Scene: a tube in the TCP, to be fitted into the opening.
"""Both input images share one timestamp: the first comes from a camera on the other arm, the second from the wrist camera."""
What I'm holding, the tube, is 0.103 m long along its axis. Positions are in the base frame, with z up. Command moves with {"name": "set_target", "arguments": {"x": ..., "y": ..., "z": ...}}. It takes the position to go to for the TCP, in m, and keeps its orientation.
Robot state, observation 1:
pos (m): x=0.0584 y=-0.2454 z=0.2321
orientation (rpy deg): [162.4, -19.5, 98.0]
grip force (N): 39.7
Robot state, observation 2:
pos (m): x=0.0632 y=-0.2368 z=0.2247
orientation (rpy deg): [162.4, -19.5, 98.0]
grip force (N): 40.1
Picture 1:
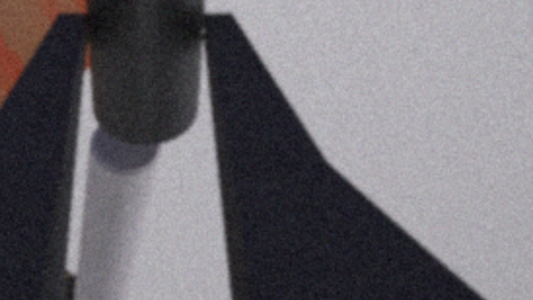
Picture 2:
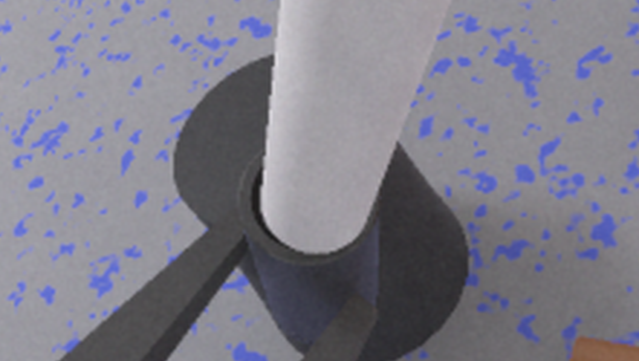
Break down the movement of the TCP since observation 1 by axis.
x=0.0048 y=0.0086 z=-0.0074
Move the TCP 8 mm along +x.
{"name": "set_target", "arguments": {"x": 0.0712, "y": -0.2368, "z": 0.2247}}
